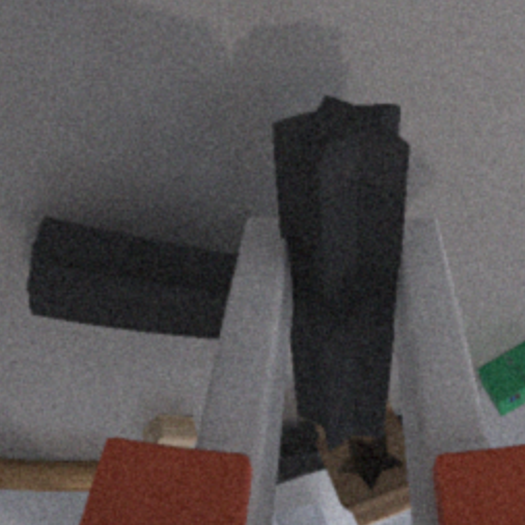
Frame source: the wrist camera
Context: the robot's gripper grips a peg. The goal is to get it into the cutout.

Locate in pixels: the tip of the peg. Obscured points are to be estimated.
[344, 417]
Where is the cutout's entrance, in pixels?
[368, 458]
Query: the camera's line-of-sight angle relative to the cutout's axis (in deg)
15°
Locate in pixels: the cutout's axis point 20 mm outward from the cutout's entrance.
[361, 446]
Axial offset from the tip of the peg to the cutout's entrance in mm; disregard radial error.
Unclear from nearly end-on: about 40 to 63 mm. A side view would settle it.
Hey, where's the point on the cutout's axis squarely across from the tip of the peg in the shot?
[344, 418]
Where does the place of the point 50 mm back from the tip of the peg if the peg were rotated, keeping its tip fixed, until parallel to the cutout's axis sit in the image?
[306, 351]
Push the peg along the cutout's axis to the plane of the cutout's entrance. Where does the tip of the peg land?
[368, 458]
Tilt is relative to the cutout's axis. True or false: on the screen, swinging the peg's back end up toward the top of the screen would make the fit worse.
True
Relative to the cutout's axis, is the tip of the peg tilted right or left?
Left
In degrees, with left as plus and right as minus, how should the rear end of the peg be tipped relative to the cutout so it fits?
+9°
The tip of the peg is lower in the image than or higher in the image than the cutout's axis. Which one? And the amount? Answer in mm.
0.0 mm
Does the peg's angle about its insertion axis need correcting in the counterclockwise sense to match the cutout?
Yes.
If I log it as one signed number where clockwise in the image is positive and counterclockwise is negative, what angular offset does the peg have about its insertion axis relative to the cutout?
20°
